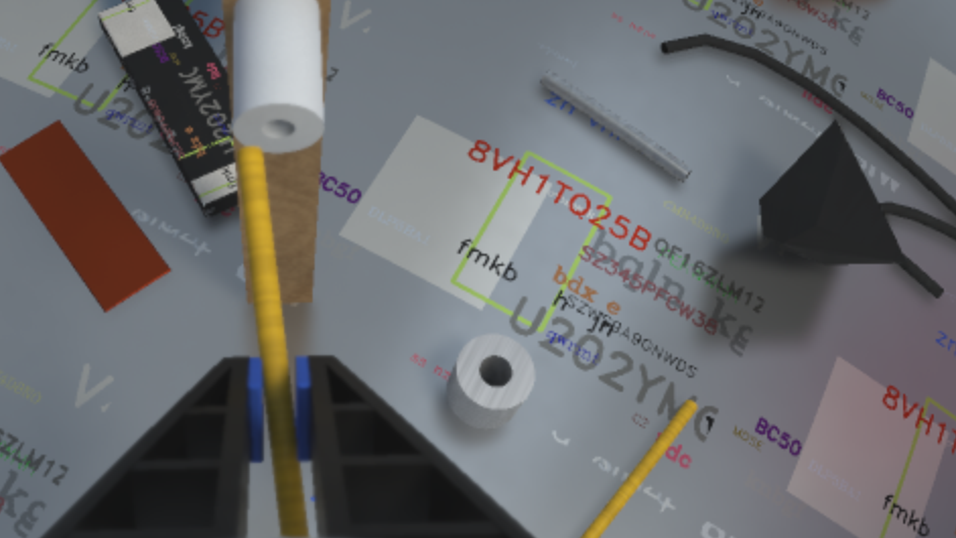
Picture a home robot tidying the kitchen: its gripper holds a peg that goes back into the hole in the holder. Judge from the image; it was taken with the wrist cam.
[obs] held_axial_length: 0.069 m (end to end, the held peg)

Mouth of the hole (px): [278, 129]
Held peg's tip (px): [249, 151]
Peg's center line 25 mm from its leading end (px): [264, 282]
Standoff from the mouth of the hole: 3.3 mm
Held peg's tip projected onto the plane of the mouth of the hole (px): [249, 135]
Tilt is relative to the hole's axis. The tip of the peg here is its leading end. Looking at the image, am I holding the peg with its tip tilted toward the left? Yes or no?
Yes
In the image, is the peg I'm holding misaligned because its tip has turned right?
No
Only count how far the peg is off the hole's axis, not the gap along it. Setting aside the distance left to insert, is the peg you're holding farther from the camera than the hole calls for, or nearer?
Farther
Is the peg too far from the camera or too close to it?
Too far from the camera, by 1.9 mm.
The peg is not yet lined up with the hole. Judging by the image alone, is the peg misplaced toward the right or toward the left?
Toward the left
